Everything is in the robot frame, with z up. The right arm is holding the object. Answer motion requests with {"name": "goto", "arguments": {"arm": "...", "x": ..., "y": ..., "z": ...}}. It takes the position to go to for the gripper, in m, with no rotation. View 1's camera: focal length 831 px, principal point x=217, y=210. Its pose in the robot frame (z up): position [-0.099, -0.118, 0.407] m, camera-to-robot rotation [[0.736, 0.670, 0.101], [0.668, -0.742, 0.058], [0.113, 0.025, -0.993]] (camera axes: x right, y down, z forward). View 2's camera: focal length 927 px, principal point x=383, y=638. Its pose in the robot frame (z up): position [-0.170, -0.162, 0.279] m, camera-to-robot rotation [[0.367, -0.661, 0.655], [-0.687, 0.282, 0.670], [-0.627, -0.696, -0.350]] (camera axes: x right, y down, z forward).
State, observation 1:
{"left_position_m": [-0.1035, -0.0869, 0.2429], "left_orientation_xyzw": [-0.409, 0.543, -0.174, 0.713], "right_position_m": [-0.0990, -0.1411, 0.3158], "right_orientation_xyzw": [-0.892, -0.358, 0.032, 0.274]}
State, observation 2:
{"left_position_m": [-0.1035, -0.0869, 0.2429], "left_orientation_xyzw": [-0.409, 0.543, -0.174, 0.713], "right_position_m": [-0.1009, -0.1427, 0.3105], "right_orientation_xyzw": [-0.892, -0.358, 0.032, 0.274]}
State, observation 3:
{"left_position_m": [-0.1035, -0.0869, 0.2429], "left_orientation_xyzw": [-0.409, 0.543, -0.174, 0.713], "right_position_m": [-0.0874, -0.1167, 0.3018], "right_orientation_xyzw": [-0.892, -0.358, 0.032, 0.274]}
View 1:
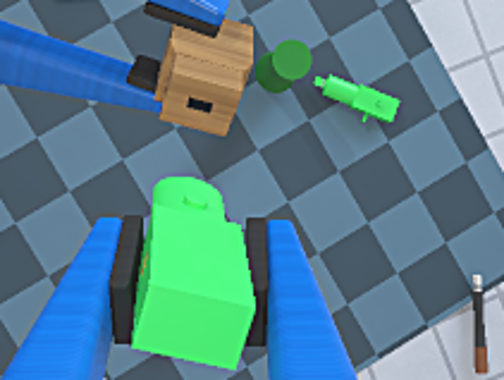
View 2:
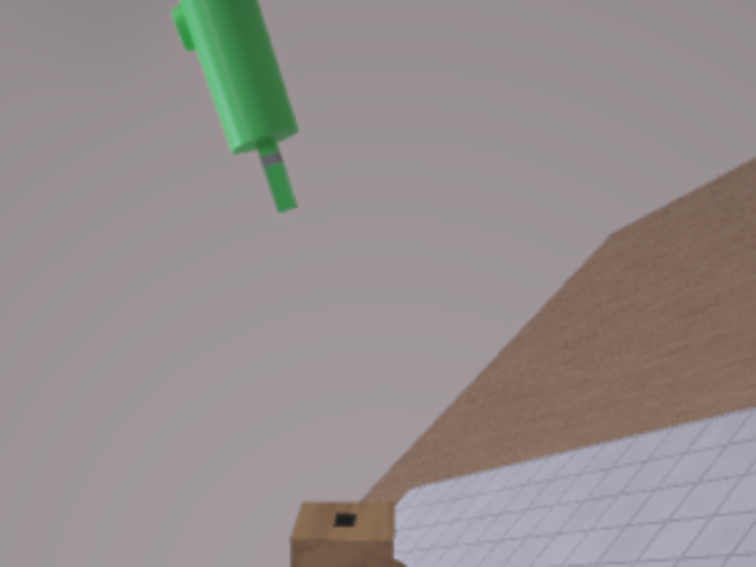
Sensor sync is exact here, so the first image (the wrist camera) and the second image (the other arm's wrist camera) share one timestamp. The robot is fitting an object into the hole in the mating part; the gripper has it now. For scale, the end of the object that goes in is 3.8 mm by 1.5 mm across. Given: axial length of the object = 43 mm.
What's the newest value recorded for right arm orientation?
[-0.892, -0.358, 0.032, 0.274]
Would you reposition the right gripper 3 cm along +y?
{"name": "goto", "arguments": {"arm": "right", "x": -0.0874, "y": -0.0867, "z": 0.3018}}
